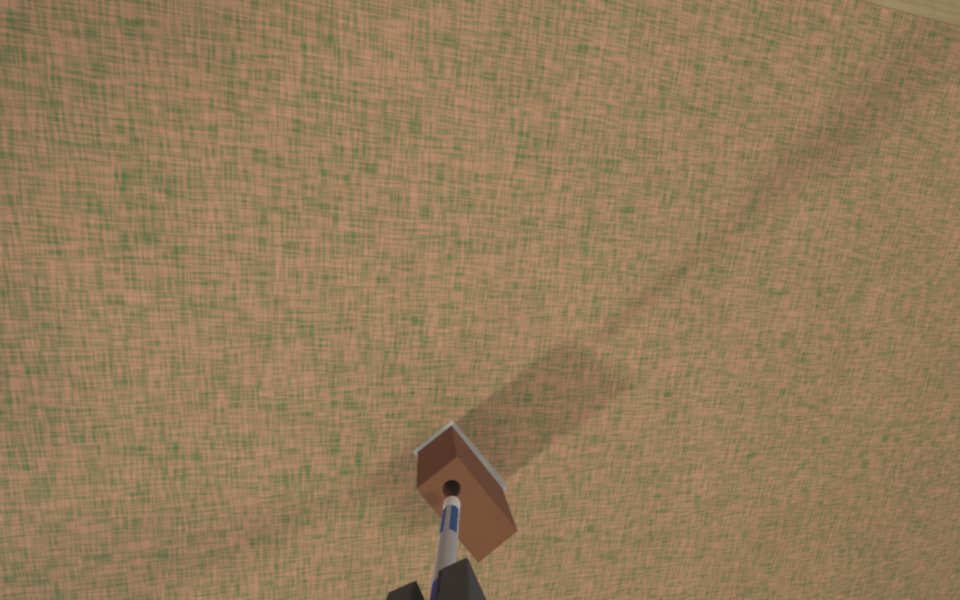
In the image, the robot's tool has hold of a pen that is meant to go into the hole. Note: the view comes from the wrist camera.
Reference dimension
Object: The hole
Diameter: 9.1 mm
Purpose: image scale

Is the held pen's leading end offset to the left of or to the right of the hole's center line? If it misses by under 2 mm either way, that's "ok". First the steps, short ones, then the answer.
Leading end at (452, 503), hole at (451, 488)
Gap along the axis ≈ 13.1 mm
Pushed straight in, it lands at (450, 490)
Its miss has a component of 1.1 px to the left
Scale that way ≈ 2.05 px/mm
Offset = 1.1 / 2.05 = 0.5 mm
Final answer: ok

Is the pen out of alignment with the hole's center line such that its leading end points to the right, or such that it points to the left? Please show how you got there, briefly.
Leading end at (452, 503)
30 mm back along its center line: (448, 536)
If it were straight, that would be at (456, 540)
The difference has a component of 7.5 px to the left
At about 2.52 px/mm, that's 7.5 / 2.52 = 3.0 mm
Its back end leans asin(3.0 / 30) = 6° that way, so its leading end points to the right
Final answer: Right

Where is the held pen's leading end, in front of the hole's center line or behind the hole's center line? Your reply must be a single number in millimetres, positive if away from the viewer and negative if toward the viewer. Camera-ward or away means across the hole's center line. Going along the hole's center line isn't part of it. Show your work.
Leading end at (452, 503), hole at (451, 488)
Gap along the axis ≈ 13.1 mm
Pushed straight in, it lands at (450, 490)
Its miss has a component of 0.9 px away from the viewer
Scale that way ≈ 1.96 px/mm
Offset = 0.9 / 1.96 = 0.5 mm
Final answer: 0.5

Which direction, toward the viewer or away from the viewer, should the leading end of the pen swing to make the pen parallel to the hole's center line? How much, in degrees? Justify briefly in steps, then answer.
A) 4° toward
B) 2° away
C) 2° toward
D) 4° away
Leading end at (452, 503)
30 mm back along its center line: (448, 536)
If it were straight, that would be at (456, 540)
The difference has a component of 5.2 px toward the viewer
At about 2.39 px/mm, that's 5.2 / 2.39 = 2.2 mm
Its back end leans asin(2.2 / 30) = 4° that way, so its leading end points away from the viewer
Final answer: A
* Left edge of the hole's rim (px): (442, 490)
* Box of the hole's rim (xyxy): [442, 479, 460, 497]
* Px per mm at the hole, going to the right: 2.1
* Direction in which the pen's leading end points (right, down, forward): [-0.01, -0.01, 1.00]
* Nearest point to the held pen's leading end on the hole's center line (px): (453, 502)
